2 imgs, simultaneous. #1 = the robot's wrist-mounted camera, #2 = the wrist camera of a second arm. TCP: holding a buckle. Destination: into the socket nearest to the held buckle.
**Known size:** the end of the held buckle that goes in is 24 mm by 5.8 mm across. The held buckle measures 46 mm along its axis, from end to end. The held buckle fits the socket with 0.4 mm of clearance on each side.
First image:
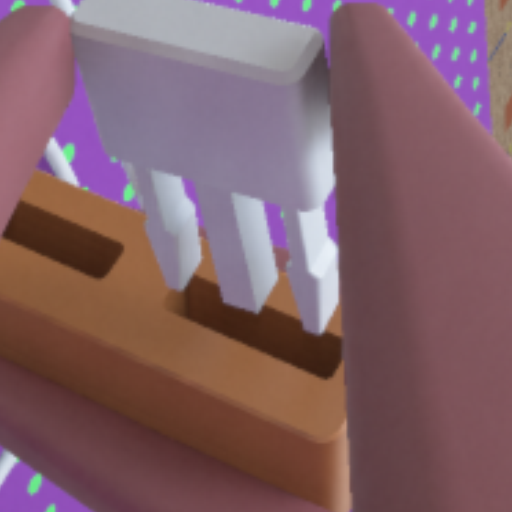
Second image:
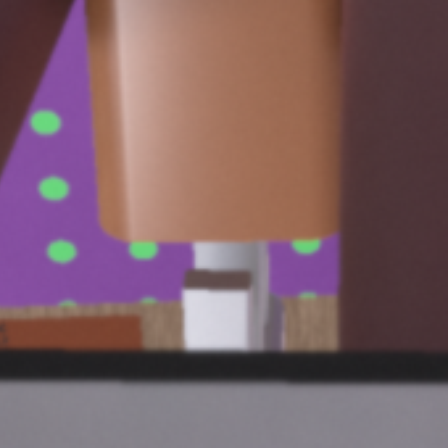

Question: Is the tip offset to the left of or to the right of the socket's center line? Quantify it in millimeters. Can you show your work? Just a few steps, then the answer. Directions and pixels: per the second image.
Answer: Tip at [227, 201], socket at [221, 128]
Gap along the axis ≈ 7.7 mm
Pushed straight in, it lands at [224, 128]
Its miss has a component of 3.1 px to the right
Scale that way ≈ 11.2 px/mm
Offset = 3.1 / 11.2 = 0.3 mm
Final answer: Right, 0.3 mm

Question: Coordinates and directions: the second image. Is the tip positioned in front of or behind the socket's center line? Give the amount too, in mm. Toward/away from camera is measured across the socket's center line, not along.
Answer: 0.0 mm

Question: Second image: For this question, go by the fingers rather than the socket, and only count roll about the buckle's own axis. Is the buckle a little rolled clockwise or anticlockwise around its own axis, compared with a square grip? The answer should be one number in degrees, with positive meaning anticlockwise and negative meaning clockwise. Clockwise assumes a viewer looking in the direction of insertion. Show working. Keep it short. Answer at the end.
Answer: Across its tip, its midline runs from [195, 200] to [258, 202]
Square in the fingers, that would run from [199, 191] to [254, 211]
So it's rolled about 25° clockwise
Final answer: -25

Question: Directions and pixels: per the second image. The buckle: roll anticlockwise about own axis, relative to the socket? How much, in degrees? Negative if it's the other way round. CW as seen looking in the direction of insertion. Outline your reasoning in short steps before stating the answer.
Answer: Across its tip, its midline runs from [195, 200] to [258, 202]
Matched to the socket, that would run from [195, 201] to [258, 201]
So it's rolled about 2° anticlockwise
Final answer: +2

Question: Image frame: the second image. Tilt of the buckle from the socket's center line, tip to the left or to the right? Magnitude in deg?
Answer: 0 degrees

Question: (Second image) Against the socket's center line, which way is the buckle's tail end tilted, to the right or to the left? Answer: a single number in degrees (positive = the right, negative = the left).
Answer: 0

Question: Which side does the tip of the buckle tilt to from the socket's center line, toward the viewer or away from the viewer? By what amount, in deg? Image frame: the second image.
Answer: Toward, 7 degrees
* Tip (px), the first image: [251, 292]
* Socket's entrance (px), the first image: [254, 324]
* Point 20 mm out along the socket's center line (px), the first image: [249, 232]
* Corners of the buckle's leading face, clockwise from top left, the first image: [186, 252], [339, 298], [320, 335], [165, 286]
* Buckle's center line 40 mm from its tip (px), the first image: [199, 64]
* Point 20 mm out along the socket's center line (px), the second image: [228, 312]
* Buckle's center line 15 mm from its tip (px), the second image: [231, 321]
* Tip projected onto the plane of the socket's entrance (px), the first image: [253, 325]

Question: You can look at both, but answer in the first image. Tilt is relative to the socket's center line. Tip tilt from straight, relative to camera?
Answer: 4° toward the camera.
